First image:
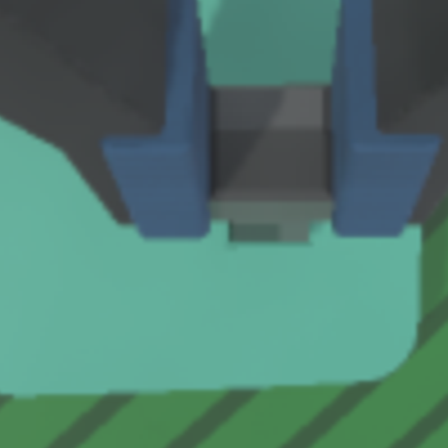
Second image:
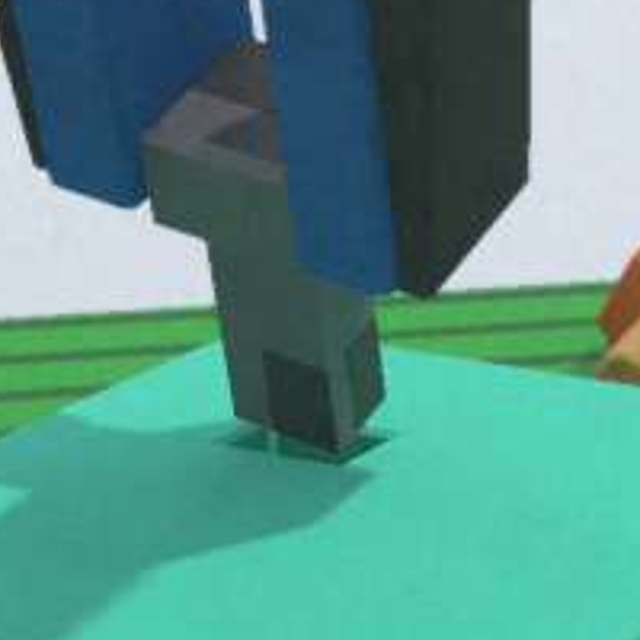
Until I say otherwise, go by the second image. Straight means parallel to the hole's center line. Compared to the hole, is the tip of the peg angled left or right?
Right.
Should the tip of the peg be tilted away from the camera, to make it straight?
No
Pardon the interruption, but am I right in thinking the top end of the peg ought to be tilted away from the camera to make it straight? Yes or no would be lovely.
Yes
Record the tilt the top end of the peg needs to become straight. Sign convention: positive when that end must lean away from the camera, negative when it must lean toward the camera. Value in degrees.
26.6°
